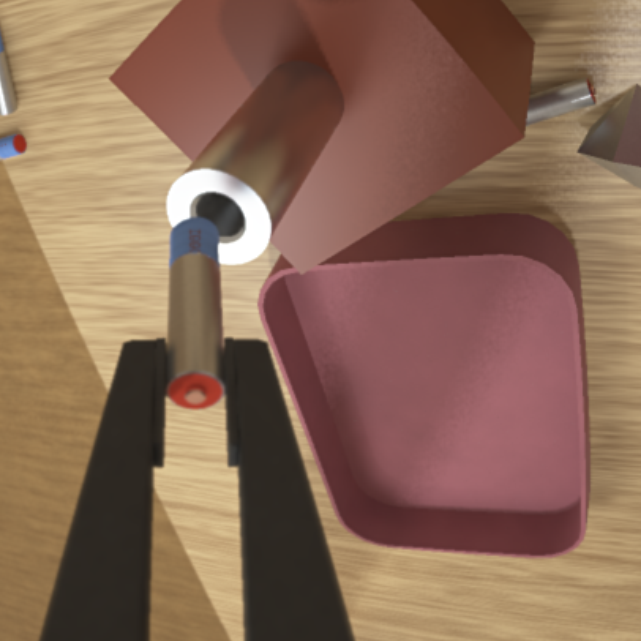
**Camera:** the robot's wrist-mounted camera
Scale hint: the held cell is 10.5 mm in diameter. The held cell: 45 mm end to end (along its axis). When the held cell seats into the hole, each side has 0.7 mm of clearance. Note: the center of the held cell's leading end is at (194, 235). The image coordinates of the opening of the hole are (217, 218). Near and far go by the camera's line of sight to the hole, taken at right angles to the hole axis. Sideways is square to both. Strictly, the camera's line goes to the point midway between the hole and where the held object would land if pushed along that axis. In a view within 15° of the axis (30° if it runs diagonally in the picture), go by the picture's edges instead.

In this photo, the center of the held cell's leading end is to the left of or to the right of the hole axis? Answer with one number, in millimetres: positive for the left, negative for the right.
1.9
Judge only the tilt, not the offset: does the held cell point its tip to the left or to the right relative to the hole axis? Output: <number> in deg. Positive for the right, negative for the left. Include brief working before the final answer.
Tip at (194, 235)
30 mm back along its center line: (195, 335)
If it were straight, that would be at (131, 322)
The difference has a component of 59.0 px to the right
At about 5.34 px/mm, that's 59.0 / 5.34 = 11.0 mm
Its back end leans asin(11.0 / 30) = 22° that way, so its tip points to the left
Answer: -22
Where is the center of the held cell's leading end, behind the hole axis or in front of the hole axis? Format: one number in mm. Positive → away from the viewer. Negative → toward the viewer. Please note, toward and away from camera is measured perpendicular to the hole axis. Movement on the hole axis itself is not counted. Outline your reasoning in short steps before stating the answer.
Tip at (194, 235), hole at (217, 218)
Gap along the axis ≈ 9.9 mm
Pushed straight in, it lands at (212, 211)
Its miss has a component of 2.6 px toward the viewer
Scale that way ≈ 3.39 px/mm
Offset = 2.6 / 3.39 = 0.8 mm
Answer: -0.8
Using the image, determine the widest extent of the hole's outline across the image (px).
52
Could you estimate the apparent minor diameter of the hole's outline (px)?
40
